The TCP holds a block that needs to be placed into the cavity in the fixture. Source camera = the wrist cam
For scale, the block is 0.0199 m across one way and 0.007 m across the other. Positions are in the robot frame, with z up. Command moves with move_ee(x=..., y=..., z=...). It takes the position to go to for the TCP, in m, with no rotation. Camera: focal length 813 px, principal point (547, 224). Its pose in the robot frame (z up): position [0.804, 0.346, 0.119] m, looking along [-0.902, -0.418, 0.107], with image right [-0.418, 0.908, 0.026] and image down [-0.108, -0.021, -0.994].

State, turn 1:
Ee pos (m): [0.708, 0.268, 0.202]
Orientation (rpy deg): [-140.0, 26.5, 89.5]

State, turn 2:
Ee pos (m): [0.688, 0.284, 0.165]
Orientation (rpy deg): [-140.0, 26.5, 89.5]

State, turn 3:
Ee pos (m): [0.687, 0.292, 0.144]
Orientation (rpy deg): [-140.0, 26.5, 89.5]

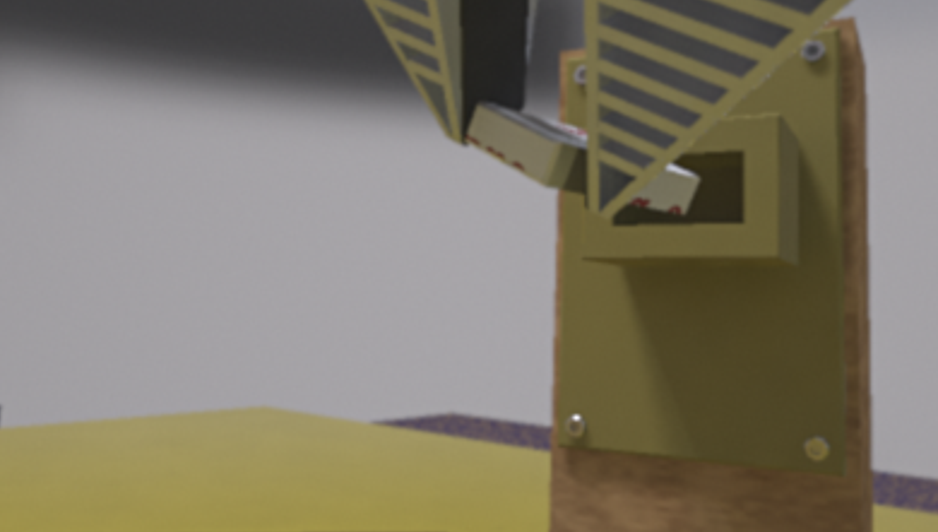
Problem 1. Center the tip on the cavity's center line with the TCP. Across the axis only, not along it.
move_ee(x=0.687, y=0.292, z=0.144)
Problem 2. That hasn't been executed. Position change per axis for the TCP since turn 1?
[-0.021, 0.024, -0.058]
